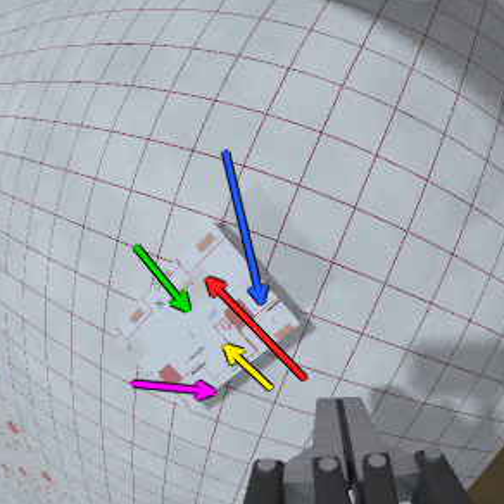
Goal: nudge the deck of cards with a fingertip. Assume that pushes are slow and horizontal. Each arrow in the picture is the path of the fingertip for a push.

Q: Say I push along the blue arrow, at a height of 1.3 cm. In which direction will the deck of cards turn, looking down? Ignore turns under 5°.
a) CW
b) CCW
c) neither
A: a
